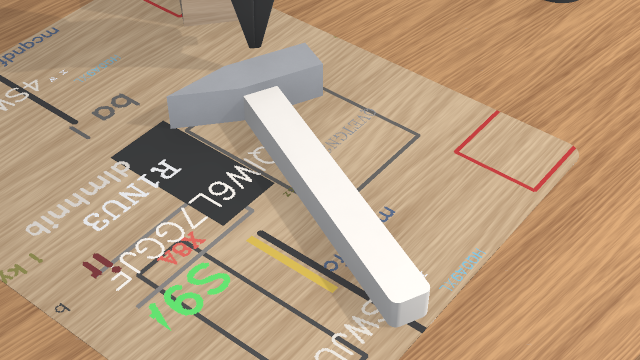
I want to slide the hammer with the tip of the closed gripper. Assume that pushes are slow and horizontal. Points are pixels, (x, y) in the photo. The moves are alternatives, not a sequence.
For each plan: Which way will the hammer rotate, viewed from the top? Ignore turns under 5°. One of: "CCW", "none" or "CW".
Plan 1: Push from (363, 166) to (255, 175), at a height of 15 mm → CW
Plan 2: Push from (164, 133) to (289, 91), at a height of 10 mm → none
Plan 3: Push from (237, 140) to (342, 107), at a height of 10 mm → CCW
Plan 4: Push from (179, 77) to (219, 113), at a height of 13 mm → CCW
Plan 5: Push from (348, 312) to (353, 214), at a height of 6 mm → CCW
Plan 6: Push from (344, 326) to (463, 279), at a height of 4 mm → CCW
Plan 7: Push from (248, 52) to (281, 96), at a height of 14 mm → CW
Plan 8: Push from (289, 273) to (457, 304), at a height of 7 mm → CCW
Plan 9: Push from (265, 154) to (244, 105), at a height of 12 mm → none
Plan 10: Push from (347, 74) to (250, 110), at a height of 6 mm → none
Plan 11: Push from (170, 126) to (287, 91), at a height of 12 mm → none
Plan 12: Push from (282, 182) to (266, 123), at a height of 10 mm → CCW
